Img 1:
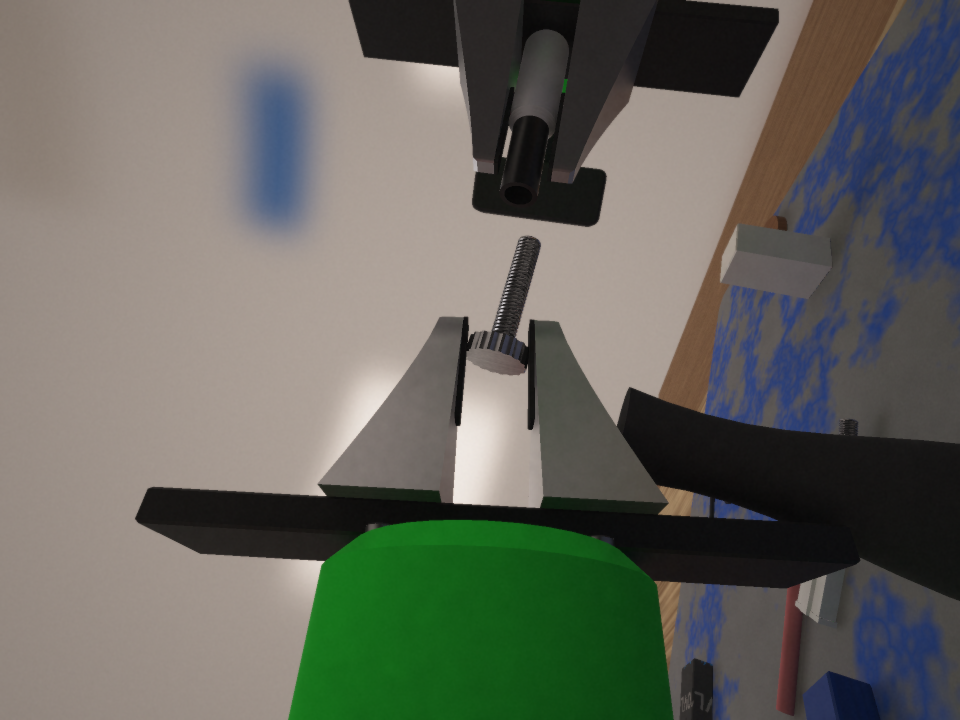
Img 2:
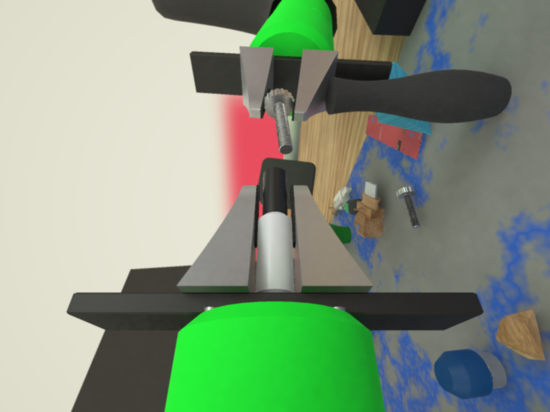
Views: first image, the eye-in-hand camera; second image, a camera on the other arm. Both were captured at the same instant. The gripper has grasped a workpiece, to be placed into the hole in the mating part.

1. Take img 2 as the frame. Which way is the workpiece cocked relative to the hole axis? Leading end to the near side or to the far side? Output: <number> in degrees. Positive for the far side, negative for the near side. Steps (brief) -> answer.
Leading end at (286, 149)
30 mm back along its center line: (279, 105)
If it were straight, that would be at (284, 104)
The difference has a component of 0.4 px to the far side
At about 1.77 px/mm, that's 0.4 / 1.77 = 0.2 mm
Its tail end leans asin(0.2 / 30) = 0° that way
So: 0

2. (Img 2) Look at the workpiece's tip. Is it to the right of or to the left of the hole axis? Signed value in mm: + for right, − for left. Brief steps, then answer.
Leading end at (286, 149), hole at (274, 174)
Gap along the axis ≈ 10.3 mm
Pushed straight in, it lands at (286, 168)
Its miss has a component of 11.8 px right
Scale that way ≈ 2.46 px/mm
Offset = 11.8 / 2.46 = 4.8 mm
So: 4.8

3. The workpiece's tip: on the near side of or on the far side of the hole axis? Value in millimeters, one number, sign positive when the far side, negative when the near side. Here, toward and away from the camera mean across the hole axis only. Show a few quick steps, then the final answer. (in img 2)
Leading end at (286, 149), hole at (274, 174)
Gap along the axis ≈ 10.3 mm
Pushed straight in, it lands at (286, 168)
Its miss has a component of 6.2 px to the near side
Scale that way ≈ 1.61 px/mm
Offset = 6.2 / 1.61 = 3.9 mm
So: -3.9

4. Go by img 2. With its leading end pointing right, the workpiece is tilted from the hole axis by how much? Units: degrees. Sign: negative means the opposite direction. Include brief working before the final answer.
Leading end at (286, 149)
30 mm back along its center line: (279, 105)
If it were straight, that would be at (284, 104)
The difference has a component of 5.6 px left
At about 2.09 px/mm, that's 5.6 / 2.09 = 2.7 mm
Its tail end leans asin(2.7 / 30) = 5° that way, so its leading end points right
So: 5
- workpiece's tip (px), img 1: (529, 242)
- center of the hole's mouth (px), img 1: (518, 195)
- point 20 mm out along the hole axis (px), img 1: (504, 265)
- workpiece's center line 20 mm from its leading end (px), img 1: (509, 313)
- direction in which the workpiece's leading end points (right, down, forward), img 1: [0.27, -0.90, 0.34]
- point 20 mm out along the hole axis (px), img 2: (274, 140)
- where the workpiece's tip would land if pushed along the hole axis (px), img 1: (536, 208)
